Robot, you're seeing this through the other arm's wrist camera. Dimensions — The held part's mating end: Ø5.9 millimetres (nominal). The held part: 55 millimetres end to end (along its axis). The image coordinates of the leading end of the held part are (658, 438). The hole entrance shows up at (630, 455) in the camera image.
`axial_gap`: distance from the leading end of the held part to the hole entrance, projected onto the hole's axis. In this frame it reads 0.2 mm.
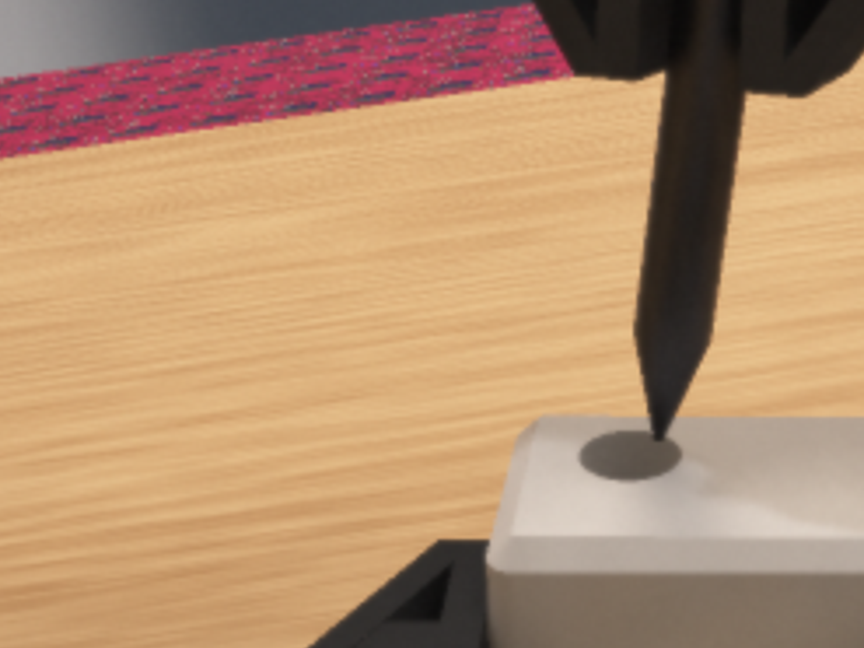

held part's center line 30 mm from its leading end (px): (708, 63)
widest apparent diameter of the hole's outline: 103 px
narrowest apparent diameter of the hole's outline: 51 px
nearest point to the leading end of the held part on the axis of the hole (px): (630, 453)
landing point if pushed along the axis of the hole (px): (658, 440)
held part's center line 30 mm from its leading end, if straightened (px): (661, 55)
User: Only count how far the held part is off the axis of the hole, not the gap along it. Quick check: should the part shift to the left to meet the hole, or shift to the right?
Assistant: It should shift to the left.
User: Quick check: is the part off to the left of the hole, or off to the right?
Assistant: It's off to the right.
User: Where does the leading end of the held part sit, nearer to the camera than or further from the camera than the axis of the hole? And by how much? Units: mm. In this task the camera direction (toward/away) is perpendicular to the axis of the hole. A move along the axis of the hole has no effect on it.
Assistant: further, 2.2 mm
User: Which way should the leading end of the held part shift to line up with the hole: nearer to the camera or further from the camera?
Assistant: nearer
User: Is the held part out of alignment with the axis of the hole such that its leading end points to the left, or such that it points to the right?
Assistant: left
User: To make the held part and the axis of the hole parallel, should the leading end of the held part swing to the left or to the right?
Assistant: right
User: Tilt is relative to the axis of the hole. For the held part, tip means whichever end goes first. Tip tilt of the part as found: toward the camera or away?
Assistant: As found, the tip is tilted 2° away from the camera.
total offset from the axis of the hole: 3.0 mm
